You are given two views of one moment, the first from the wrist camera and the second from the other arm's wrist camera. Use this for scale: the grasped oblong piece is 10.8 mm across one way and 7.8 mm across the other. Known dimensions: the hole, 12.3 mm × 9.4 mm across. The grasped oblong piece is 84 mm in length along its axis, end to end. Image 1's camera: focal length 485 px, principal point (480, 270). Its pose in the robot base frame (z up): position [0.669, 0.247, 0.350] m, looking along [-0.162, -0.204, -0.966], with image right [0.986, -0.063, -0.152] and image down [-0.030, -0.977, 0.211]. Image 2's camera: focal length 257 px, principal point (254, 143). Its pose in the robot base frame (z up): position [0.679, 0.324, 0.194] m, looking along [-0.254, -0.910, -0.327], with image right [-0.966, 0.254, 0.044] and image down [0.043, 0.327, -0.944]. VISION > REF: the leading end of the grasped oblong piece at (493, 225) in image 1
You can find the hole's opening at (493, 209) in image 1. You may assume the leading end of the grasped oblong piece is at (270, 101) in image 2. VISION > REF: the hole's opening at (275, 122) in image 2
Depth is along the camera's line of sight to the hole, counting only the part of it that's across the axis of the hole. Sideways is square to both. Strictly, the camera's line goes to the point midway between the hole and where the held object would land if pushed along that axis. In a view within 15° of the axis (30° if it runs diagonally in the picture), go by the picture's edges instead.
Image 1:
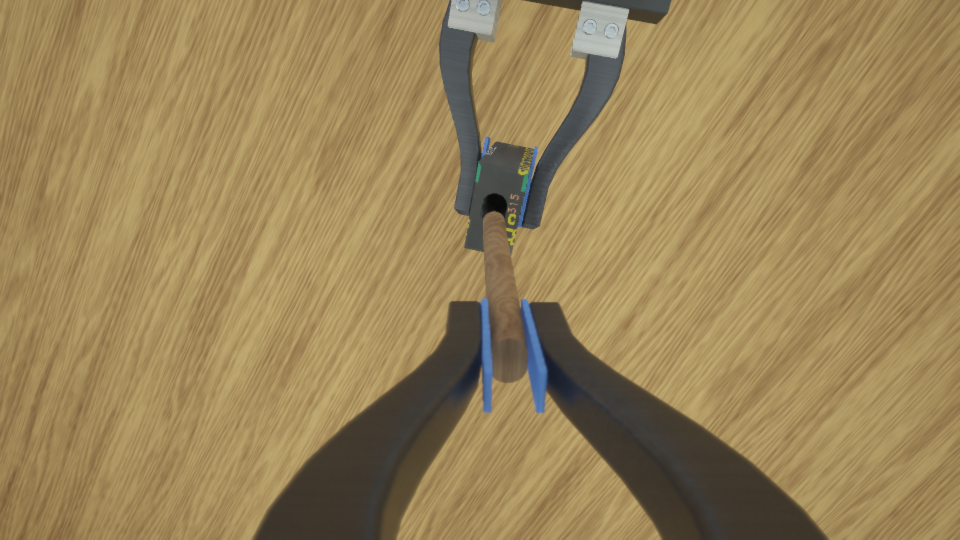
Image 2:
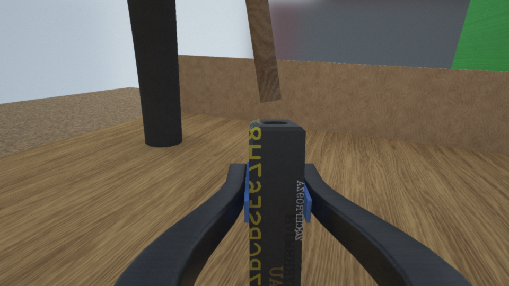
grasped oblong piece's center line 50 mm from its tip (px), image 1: (500, 286)
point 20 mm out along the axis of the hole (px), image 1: (487, 225)
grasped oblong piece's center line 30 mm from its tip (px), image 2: (259, 22)
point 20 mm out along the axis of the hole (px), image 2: (275, 69)
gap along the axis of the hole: 0.0082 m
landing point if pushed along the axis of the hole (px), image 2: (270, 121)
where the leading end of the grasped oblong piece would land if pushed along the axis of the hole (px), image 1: (496, 219)

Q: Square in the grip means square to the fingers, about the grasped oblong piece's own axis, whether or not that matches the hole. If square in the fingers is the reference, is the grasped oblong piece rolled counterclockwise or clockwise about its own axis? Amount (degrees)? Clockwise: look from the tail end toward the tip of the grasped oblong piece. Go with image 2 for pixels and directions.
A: 0 degrees

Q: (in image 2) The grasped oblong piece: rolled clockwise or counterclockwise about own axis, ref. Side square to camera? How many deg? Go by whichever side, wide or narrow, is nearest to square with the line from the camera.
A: counterclockwise, 12 degrees

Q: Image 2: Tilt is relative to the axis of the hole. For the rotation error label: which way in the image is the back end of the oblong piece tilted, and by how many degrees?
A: Left, 9°

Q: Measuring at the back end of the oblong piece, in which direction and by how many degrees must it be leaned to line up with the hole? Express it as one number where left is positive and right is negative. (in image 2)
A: -9°

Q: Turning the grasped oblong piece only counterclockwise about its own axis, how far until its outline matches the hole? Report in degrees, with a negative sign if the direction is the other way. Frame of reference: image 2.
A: -9

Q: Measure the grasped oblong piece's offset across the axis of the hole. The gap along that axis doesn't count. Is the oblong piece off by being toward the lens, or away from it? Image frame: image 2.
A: Away from the lens, 3.4 mm.

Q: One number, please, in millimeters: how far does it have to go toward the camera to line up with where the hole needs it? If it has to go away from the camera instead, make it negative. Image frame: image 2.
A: +3.4 mm
